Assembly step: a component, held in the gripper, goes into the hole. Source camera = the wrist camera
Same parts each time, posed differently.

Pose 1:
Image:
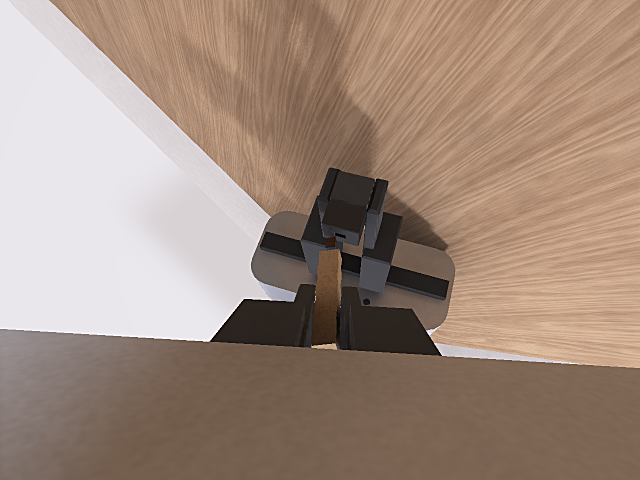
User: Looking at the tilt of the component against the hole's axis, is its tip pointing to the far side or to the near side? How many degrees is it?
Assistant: 33° to the far side

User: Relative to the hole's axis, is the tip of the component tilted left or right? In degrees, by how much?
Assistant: 9° left

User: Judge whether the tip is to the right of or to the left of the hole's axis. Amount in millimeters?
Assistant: 3.2 mm left
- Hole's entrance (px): (340, 235)
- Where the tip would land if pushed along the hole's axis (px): (332, 236)
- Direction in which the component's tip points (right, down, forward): [0.05, -0.61, 0.79]

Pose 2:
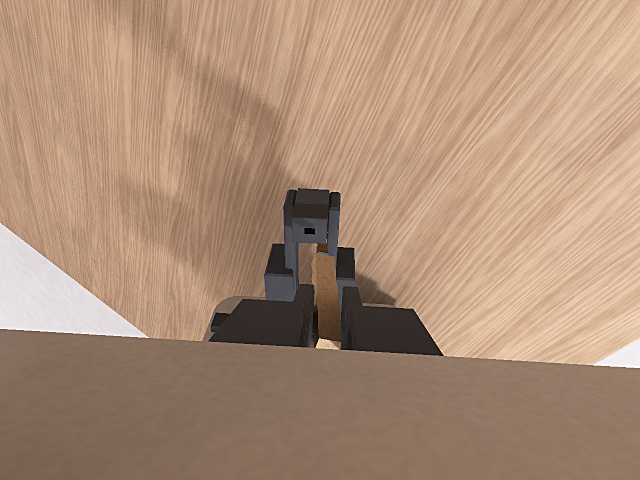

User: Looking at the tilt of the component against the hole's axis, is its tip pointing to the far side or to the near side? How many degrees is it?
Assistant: 6° to the far side

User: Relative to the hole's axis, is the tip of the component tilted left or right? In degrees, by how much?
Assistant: 5° left

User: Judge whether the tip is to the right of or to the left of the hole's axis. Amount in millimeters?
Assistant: 6.7 mm right
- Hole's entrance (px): (309, 231)
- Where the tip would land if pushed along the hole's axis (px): (323, 231)
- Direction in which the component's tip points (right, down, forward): [-0.04, -0.53, 0.84]

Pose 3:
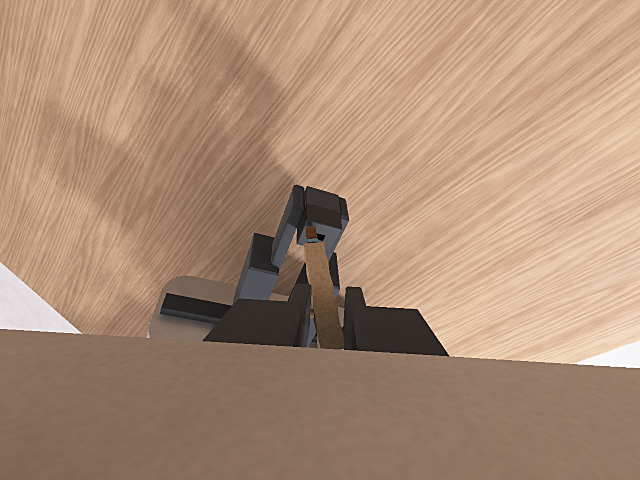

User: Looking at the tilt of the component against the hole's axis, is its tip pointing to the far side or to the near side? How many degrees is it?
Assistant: 5° to the near side

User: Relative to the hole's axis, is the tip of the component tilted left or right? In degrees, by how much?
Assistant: 7° left

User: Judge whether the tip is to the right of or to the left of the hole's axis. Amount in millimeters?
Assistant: 3.9 mm left
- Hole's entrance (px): (319, 237)
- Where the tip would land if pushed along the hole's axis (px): (310, 225)
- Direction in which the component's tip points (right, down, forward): [-0.15, -0.72, 0.68]

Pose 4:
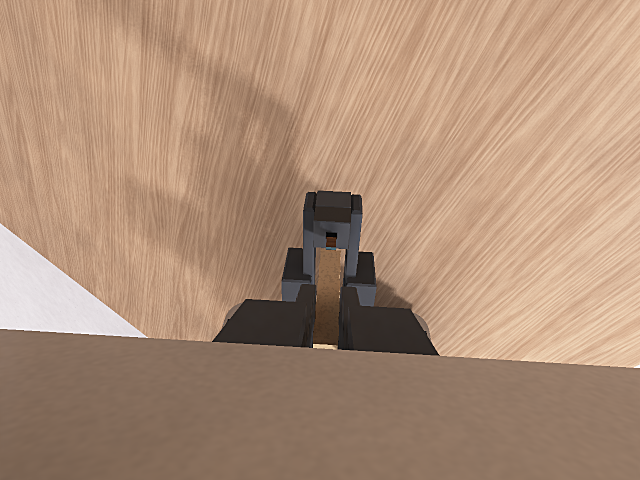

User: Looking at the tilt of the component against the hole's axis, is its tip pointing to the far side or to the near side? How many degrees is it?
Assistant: 0°

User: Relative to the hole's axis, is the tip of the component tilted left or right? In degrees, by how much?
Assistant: 0°

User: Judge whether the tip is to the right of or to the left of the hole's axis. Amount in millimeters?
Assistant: 0.0 mm
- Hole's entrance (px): (331, 235)
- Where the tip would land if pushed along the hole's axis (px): (331, 235)
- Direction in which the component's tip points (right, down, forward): [0.05, -0.61, 0.79]

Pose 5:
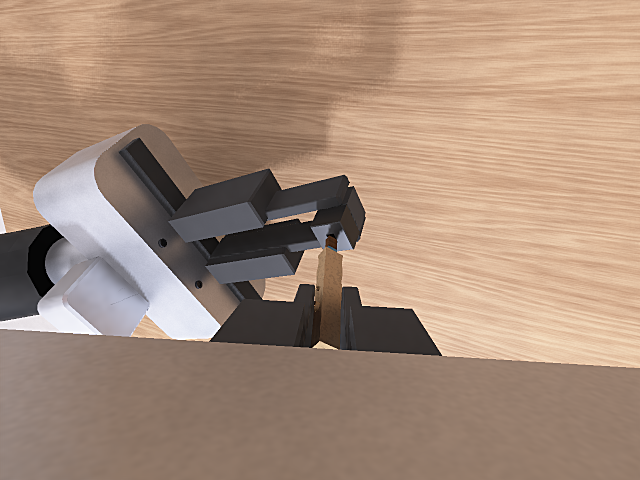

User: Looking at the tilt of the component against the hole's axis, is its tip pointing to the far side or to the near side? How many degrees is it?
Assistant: 10° to the far side

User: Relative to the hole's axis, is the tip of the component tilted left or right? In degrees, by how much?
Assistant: 11° left

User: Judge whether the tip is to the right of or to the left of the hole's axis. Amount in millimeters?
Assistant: 0.0 mm
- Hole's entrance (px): (331, 238)
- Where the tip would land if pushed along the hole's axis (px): (331, 238)
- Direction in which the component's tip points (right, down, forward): [0.05, -0.61, 0.79]

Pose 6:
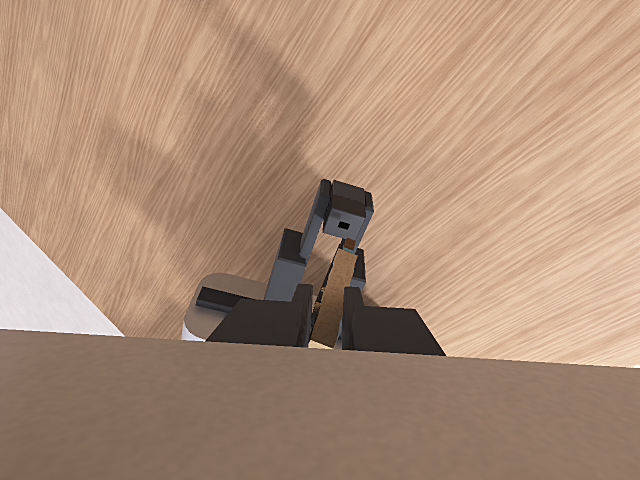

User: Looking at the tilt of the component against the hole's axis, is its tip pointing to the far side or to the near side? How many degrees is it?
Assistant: 0°

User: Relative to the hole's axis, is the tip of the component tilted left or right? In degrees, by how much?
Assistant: 10° right

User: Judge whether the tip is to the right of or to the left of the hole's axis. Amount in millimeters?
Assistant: 3.1 mm right
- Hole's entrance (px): (343, 225)
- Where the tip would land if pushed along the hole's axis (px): (350, 226)
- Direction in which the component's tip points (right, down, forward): [0.22, -0.59, 0.78]
